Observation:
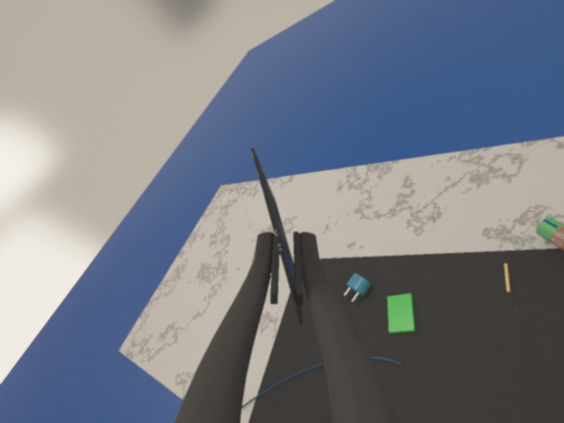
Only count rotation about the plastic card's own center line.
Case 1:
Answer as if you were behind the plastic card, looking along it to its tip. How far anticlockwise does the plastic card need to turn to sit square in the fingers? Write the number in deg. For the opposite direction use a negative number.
-16

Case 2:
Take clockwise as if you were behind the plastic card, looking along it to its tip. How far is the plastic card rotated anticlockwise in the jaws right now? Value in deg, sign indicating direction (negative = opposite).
16

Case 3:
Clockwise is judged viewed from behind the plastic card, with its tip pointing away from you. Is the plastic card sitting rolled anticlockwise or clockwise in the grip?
Anticlockwise

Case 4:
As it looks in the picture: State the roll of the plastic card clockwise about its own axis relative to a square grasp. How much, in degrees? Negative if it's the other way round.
-16
